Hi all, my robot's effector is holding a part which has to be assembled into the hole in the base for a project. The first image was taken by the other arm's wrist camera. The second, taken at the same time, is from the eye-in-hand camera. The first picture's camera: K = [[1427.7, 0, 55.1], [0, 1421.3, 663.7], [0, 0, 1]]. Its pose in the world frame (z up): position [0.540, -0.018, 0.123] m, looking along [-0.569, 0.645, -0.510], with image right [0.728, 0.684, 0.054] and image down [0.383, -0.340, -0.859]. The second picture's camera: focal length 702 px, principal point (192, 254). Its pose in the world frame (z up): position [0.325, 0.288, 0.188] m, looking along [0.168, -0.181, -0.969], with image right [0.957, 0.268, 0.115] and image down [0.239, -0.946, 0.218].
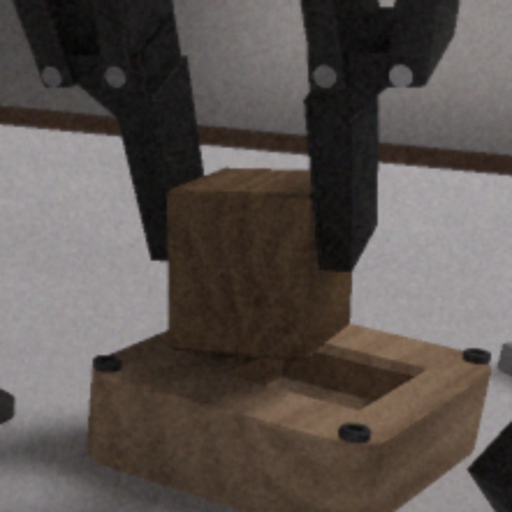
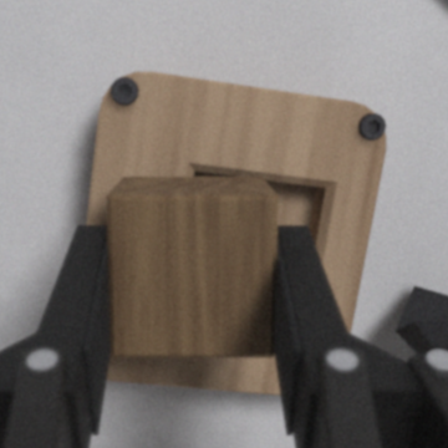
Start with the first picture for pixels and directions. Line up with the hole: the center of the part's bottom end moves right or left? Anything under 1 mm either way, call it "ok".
Right
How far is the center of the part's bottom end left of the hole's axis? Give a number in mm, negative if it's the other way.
14.4
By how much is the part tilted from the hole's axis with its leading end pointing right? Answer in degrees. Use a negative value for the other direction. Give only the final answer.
6.2
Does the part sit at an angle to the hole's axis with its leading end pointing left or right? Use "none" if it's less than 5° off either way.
Right
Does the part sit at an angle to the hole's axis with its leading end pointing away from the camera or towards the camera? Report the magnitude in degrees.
2.3° towards
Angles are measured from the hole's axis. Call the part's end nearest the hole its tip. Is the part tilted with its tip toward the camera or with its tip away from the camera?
It's tilted 2.3° with its tip toward the camera.
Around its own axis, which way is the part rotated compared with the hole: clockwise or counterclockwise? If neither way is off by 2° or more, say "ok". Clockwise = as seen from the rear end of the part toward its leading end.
Counterclockwise
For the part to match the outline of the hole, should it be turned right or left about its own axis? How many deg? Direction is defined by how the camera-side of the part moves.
7.9° left
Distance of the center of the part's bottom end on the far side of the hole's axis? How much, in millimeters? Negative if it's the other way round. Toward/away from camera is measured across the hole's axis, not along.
6.6
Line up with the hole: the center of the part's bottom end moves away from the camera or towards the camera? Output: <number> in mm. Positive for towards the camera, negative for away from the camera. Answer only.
6.6
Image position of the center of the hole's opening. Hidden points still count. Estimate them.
(319, 369)
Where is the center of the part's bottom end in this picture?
(260, 338)
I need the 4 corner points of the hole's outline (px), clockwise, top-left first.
(218, 369), (287, 336), (417, 368), (354, 406)
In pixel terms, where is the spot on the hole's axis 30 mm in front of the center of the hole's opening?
(339, 239)
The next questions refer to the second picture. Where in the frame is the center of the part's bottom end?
(192, 243)
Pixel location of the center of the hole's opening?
(252, 247)
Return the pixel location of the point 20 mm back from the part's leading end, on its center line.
(192, 261)
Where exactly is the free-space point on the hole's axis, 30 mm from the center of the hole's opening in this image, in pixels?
(279, 276)
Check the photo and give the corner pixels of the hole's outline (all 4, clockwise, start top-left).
(195, 171), (328, 188), (305, 317), (176, 304)
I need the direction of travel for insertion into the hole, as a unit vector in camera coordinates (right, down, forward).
[-0.12, -0.22, 0.97]
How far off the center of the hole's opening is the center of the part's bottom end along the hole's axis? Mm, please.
3.6 mm
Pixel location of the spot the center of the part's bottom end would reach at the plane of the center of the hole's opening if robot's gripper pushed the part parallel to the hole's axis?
(190, 240)
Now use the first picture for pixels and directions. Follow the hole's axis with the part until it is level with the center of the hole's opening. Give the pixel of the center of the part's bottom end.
(258, 353)
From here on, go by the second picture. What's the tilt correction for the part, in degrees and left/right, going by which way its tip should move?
6.6° left
